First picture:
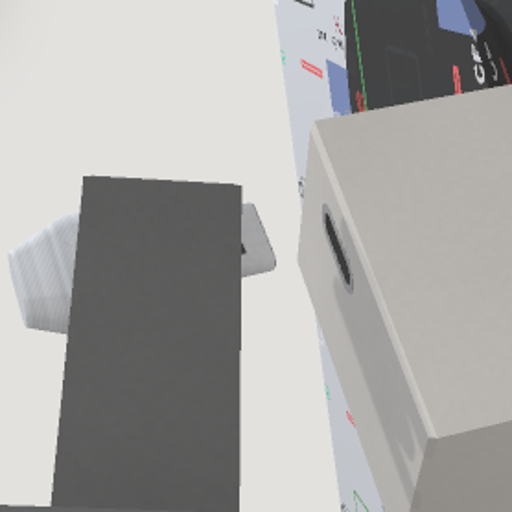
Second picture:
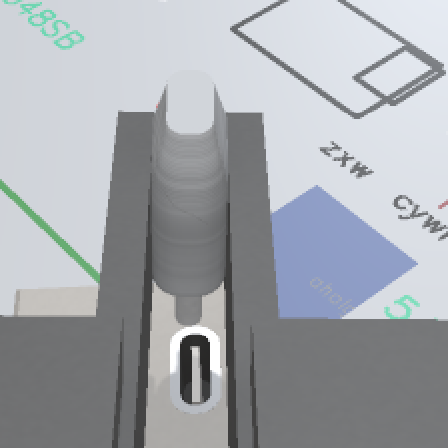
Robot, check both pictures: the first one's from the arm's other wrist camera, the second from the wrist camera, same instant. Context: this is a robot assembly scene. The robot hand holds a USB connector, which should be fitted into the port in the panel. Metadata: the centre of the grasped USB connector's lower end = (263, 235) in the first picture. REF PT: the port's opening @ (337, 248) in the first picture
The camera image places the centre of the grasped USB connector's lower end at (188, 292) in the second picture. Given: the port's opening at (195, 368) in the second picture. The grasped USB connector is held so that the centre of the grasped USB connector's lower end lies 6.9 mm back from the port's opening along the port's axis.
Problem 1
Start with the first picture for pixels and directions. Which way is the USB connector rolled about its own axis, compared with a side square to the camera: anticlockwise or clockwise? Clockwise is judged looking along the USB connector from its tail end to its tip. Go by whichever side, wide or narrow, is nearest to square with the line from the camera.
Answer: anticlockwise
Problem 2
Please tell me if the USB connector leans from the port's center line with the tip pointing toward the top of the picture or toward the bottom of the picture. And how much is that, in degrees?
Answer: up, 1°
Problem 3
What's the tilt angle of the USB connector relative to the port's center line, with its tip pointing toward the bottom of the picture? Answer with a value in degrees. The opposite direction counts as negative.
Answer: -1
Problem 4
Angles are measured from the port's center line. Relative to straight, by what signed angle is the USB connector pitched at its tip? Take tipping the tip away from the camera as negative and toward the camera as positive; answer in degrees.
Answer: -5°
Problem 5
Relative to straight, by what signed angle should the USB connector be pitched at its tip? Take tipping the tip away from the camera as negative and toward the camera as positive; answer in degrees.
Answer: +5°
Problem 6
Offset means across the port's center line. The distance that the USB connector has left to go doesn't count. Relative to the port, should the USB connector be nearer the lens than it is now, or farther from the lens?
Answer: Nearer
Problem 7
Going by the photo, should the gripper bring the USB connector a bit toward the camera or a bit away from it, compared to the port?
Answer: A bit toward the camera, 2.2 mm.
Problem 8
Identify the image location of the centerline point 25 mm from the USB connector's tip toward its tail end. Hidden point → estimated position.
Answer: (23, 288)
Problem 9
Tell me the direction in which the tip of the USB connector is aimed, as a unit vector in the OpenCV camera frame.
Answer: [0.93, -0.17, 0.31]
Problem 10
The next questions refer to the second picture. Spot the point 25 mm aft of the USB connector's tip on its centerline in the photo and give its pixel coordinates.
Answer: (190, 106)
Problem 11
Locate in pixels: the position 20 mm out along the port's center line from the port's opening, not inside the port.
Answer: (183, 221)
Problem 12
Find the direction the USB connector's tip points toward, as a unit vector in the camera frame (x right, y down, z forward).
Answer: [-0.01, 0.79, 0.62]
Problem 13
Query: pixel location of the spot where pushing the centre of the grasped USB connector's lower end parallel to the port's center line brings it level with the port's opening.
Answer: (192, 340)
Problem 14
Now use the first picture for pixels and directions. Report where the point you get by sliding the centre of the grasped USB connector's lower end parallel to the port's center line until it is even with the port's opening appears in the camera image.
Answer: (327, 222)
